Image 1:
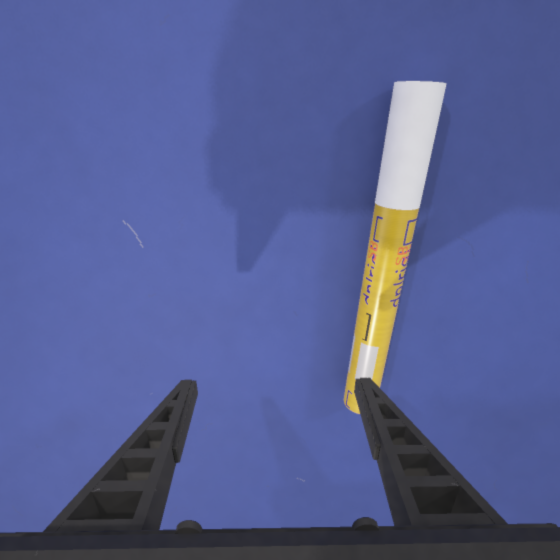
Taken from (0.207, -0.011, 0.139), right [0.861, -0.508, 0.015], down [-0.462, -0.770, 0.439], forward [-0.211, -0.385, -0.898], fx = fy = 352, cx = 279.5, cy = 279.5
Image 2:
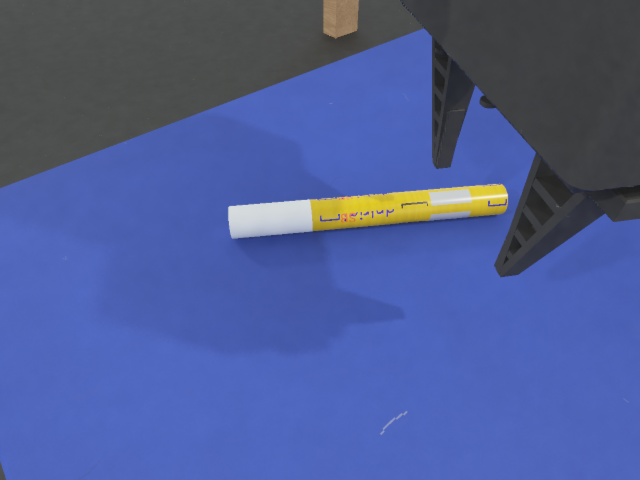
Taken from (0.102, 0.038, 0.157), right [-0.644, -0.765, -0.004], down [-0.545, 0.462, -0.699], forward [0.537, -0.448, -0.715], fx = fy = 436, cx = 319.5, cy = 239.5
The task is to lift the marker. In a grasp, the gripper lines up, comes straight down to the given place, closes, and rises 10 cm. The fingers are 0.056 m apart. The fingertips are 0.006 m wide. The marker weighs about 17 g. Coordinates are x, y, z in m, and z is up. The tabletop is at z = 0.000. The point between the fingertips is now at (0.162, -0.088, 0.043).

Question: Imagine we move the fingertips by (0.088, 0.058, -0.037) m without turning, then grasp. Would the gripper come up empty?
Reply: No.

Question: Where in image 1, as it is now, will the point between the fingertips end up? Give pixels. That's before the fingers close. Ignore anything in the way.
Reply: (414, 88)

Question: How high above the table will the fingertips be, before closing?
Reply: 0.007 m

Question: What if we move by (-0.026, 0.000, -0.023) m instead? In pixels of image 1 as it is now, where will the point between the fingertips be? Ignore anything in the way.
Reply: (224, 372)

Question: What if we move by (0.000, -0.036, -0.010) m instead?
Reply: (320, 424)
